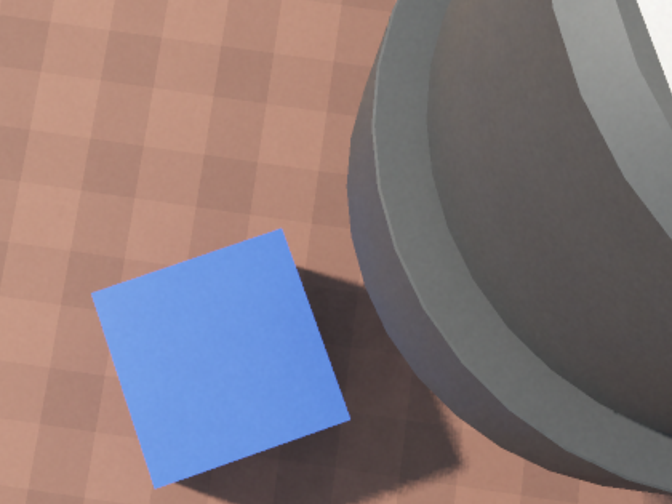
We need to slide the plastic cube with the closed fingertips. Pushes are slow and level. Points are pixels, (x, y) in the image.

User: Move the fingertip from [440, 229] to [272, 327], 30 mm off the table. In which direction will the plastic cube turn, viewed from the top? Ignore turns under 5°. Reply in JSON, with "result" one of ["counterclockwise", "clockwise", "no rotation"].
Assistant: {"result": "no rotation"}

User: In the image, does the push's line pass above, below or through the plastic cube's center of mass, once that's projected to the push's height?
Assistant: Through it

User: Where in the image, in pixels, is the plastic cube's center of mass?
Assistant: [221, 362]
